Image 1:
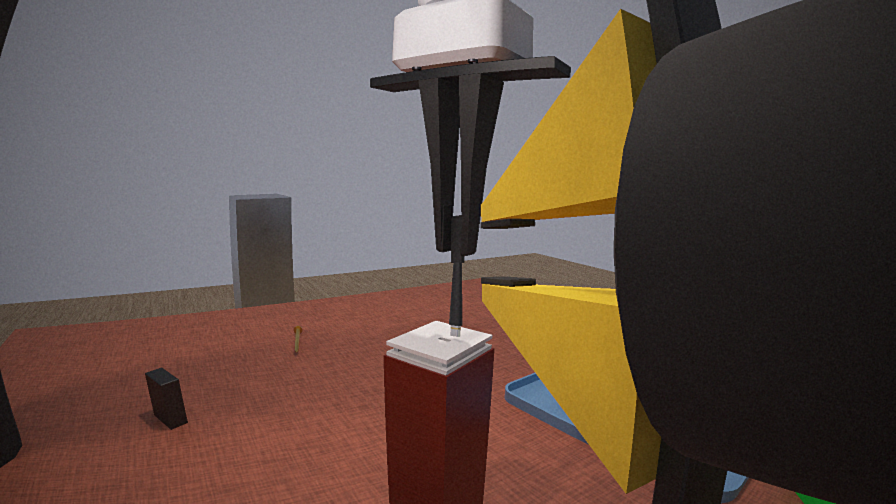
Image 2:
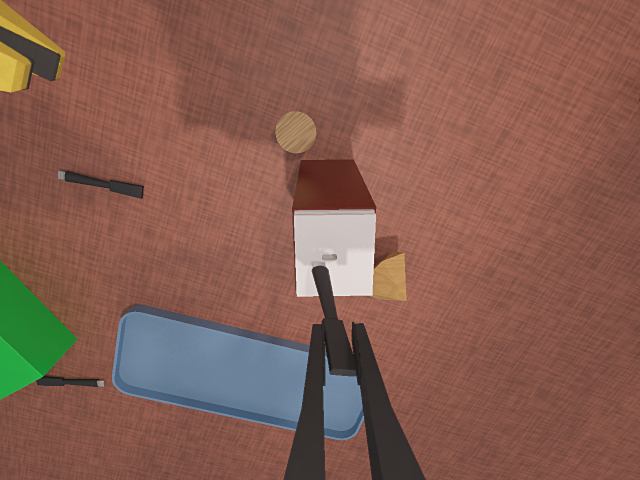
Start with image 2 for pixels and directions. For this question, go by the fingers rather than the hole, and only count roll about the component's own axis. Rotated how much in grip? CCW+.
-18°
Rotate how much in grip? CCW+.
+18°
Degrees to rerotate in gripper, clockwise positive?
-18°
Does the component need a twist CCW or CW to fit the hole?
It needs a 17° twist CCW.
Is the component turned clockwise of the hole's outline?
Yes.
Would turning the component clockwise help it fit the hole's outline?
No.
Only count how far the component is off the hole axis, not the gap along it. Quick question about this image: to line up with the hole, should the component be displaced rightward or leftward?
It should be displaced rightward.
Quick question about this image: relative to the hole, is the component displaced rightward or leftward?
It's displaced leftward.
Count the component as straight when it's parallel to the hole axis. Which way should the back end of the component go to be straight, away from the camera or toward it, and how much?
Toward the camera, 12 degrees.
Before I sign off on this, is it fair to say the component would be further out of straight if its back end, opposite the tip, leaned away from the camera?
Yes
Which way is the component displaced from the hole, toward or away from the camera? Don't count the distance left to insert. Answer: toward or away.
away
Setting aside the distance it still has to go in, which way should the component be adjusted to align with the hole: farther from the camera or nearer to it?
Nearer
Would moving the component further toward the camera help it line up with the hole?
Yes
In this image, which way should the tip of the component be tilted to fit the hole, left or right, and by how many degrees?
Right, 7 degrees
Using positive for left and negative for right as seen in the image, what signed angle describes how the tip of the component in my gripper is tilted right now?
7°
